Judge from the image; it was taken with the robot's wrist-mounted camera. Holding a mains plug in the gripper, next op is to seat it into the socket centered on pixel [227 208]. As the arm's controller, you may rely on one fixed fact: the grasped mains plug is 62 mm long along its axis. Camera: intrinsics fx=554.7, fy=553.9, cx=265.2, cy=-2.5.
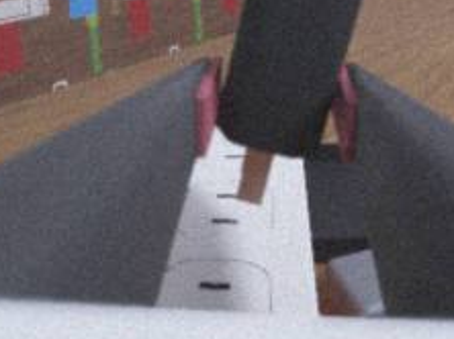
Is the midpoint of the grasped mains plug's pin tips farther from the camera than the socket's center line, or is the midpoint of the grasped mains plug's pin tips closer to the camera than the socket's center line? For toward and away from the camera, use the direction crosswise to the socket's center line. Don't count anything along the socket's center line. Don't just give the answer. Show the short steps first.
Tip at [249, 188], socket at [227, 208]
Gap along the axis ≈ 14.5 mm
Pushed straight in, it lands at [248, 242]
Its miss has a component of 33.8 px closer to the camera
Scale that way ≈ 2.19 px/mm
Offset = 33.8 / 2.19 = 15.4 mm
Answer: closer
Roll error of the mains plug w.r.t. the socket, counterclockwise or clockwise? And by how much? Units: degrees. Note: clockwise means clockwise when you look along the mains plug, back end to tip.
1 degree clockwise
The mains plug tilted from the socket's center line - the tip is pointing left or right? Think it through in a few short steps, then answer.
Tip at [249, 188]
30 mm back along its center line: [279, 74]
If it were straight, that would be at [252, 70]
The difference has a component of 27.5 px right
At about 4.26 px/mm, that's 27.5 / 4.26 = 6.5 mm
Its back end leans asin(6.5 / 30) = 13° that way, so its tip points left
Answer: left
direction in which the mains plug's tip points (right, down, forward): [-0.24, 0.95, 0.18]
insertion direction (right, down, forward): [-0.03, 0.98, 0.17]
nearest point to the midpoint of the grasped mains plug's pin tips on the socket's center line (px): [227, 159]
